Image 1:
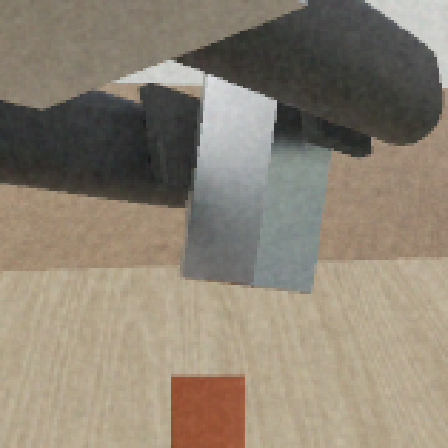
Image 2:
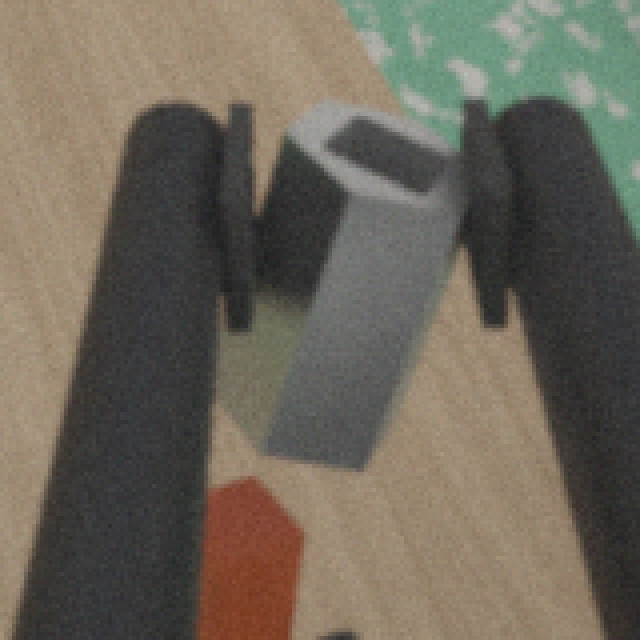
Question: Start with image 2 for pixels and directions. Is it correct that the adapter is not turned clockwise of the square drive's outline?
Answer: Yes

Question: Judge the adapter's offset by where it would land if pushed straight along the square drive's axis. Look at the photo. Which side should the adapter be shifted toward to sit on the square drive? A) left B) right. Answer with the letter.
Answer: A

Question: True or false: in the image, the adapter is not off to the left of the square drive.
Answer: True

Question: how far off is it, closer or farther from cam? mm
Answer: farther, 2 mm

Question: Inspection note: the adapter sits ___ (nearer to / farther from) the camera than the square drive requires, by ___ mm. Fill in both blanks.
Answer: Farther from, 2 mm

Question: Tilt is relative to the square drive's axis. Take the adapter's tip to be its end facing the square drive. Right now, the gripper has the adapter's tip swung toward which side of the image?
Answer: Left
